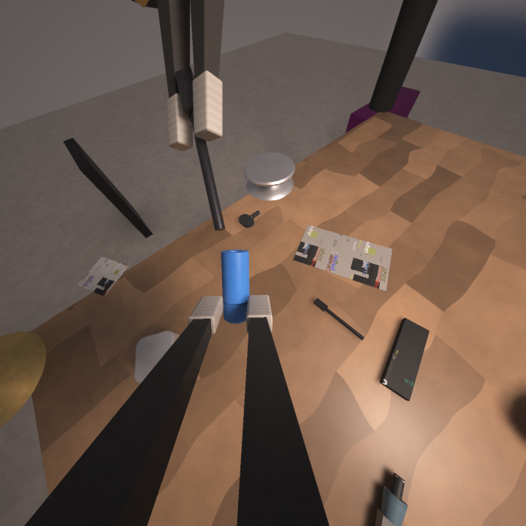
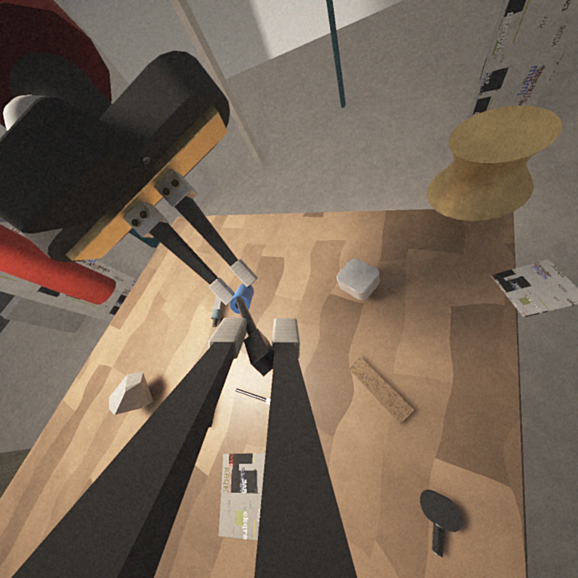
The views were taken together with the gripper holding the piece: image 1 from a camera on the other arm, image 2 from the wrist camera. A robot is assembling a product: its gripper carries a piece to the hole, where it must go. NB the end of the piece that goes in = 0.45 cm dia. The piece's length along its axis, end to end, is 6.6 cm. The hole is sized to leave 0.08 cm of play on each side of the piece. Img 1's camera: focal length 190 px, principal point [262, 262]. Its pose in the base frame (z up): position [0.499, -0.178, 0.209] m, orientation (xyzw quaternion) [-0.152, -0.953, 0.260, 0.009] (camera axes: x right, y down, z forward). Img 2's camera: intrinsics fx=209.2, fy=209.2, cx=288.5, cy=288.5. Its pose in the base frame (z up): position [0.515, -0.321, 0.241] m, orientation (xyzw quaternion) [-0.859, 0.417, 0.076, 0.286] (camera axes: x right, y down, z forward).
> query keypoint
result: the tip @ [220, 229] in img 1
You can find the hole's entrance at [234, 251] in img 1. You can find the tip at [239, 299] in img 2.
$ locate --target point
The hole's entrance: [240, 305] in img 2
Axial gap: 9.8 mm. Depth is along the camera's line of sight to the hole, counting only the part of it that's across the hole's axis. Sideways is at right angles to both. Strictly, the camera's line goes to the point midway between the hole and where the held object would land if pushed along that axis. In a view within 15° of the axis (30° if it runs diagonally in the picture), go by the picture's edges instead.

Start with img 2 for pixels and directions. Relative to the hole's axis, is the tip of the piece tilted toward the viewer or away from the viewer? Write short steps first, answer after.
Tip at [239, 299]
50 mm back along its center line: [255, 339]
If it were straight, that would be at [219, 343]
The difference has a component of 14.5 px toward the viewer
At about 2.41 px/mm, that's 14.5 / 2.41 = 6.0 mm
Its back end leans asin(6.0 / 50) = 7° that way, so its tip points away from the viewer
Answer: away
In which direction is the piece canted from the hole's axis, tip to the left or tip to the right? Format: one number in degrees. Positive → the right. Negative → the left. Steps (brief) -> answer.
Tip at [239, 299]
50 mm back along its center line: [255, 339]
If it were straight, that would be at [219, 343]
The difference has a component of 32.0 px to the right
At about 2.69 px/mm, that's 32.0 / 2.69 = 11.9 mm
Its back end leans asin(11.9 / 50) = 14° that way, so its tip points to the left
Answer: -14
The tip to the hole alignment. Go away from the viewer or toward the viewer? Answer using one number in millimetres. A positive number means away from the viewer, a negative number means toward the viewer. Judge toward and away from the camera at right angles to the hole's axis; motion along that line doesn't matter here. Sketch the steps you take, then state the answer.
Img 2: tip at [239, 299], hole at [240, 305]
Img 1: tip at [220, 229], hole at [234, 251]
Let g be the gap along the axis, d the offset away from img 2's camera, and s the offset to the right in img 2
s ≈ -1.6 mm
In img 2 it looks -2.7 mm out along the axis: 0.37 g + 0.93 d + 0.01 s = -2.7
In img 1 it looks 9.3 mm out along the axis: 0.99 g + 0.04 d + 0.11 s = 9.3
Solving: g = 9.8 mm, d = -6.8 mm
Answer: 6.8
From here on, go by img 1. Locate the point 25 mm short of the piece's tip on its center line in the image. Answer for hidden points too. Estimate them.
[207, 172]
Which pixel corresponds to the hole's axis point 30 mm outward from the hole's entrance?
[233, 182]
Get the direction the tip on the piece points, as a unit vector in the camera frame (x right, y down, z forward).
[0.21, 0.98, 0.01]
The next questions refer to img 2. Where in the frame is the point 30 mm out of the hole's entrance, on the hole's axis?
[231, 325]
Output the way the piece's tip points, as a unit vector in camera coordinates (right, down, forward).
[-0.34, -0.25, 0.91]
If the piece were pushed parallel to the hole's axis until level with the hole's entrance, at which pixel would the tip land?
[241, 294]
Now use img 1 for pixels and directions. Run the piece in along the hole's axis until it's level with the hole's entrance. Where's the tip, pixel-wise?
[221, 252]
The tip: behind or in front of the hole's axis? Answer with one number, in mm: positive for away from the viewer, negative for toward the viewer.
-3.4
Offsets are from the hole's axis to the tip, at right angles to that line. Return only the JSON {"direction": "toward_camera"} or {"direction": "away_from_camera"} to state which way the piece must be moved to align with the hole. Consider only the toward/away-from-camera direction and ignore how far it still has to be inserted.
{"direction": "away_from_camera"}
